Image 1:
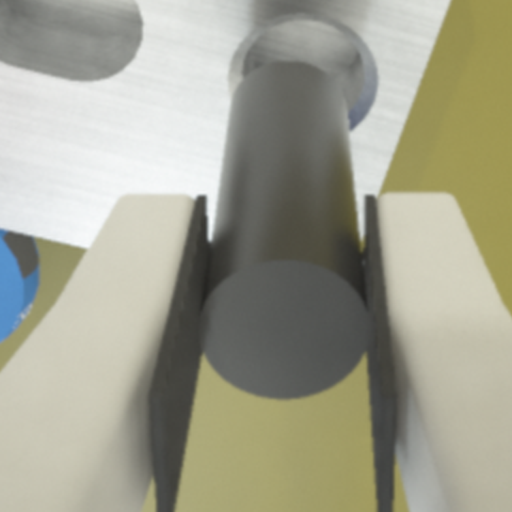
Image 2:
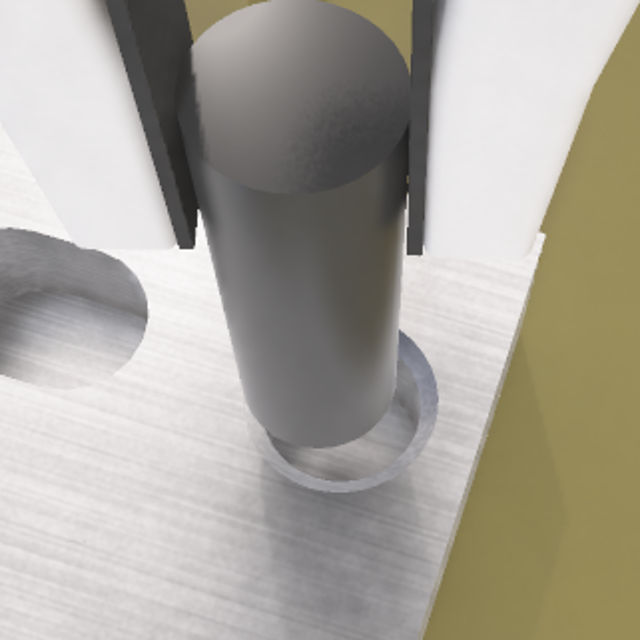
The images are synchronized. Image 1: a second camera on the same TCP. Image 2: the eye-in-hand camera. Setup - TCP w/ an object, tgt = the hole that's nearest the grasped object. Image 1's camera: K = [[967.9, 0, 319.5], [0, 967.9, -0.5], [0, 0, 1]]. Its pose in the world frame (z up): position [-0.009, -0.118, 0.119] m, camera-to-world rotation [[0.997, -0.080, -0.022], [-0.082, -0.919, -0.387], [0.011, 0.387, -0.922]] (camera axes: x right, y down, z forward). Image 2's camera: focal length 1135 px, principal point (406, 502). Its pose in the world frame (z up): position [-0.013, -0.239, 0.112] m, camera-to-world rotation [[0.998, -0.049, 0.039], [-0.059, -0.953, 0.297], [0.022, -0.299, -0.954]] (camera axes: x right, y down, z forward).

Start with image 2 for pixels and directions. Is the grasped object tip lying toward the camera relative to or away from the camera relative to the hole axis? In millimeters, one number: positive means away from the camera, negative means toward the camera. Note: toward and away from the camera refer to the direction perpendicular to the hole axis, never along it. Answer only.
-0.5

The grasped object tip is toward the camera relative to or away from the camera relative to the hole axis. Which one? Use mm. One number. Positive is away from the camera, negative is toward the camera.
-0.5

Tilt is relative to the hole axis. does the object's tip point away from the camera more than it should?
no

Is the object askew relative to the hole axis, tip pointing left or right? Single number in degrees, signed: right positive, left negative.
-1
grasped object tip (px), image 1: (288, 114)
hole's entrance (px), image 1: (303, 82)
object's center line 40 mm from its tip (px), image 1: (285, 287)
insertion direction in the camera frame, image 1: [-0.01, -0.39, 0.92]
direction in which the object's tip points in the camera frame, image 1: [-0.02, -0.35, 0.94]
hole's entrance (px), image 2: (340, 399)
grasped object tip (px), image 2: (319, 376)
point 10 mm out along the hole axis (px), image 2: (338, 364)
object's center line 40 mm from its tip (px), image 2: (299, 154)
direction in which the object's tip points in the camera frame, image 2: [-0.03, 0.33, 0.94]
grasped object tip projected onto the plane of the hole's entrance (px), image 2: (322, 405)
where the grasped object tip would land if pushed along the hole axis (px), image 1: (289, 87)

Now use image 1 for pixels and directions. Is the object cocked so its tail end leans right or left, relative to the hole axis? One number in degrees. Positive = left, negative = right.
-1
